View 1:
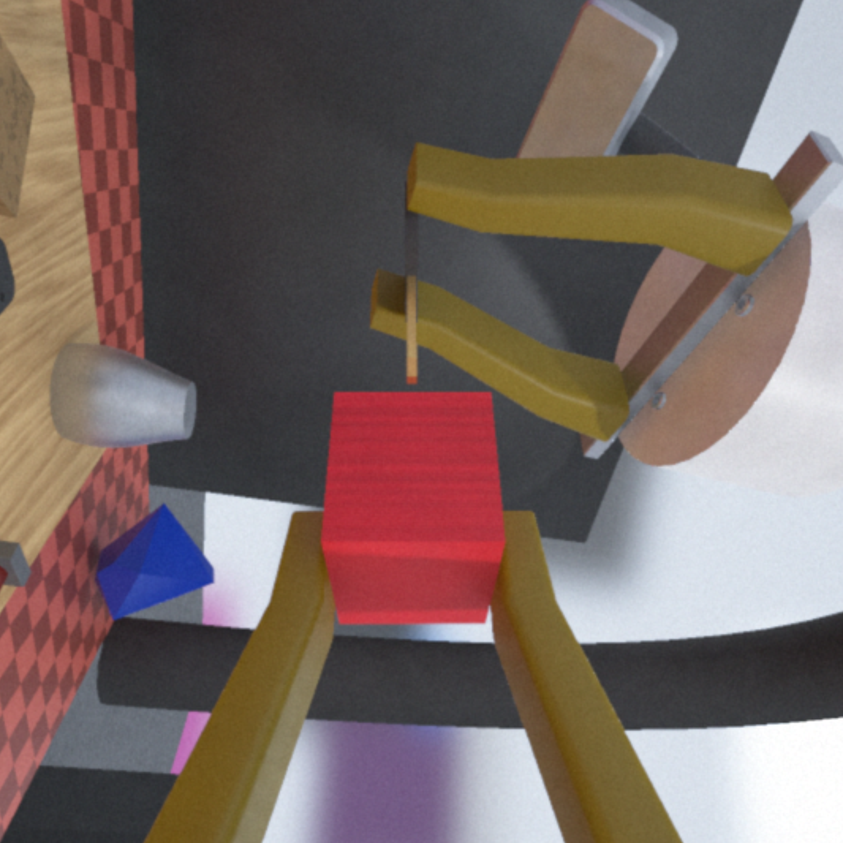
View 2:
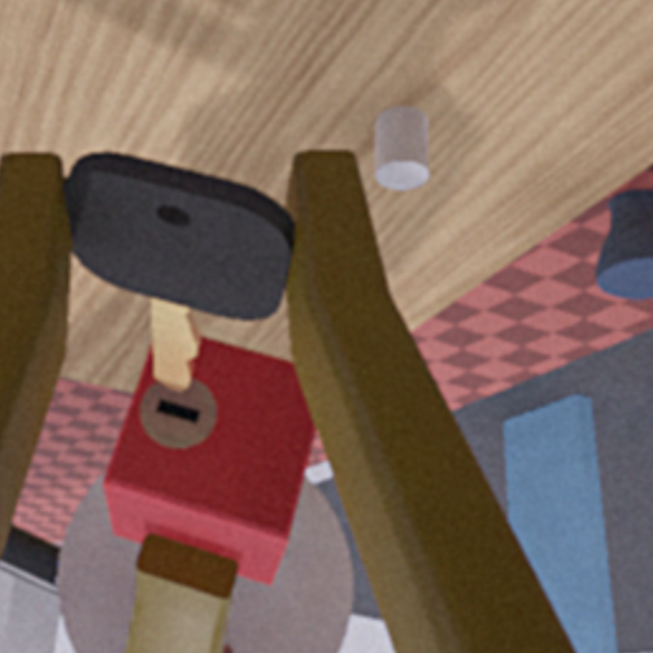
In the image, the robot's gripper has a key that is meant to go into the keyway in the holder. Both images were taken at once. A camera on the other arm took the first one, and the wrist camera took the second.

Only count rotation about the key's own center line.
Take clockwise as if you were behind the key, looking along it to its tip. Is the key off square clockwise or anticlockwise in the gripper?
Clockwise

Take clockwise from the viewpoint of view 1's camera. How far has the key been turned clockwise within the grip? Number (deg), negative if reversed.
-18

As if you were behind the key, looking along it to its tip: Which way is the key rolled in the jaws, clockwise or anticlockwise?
Clockwise
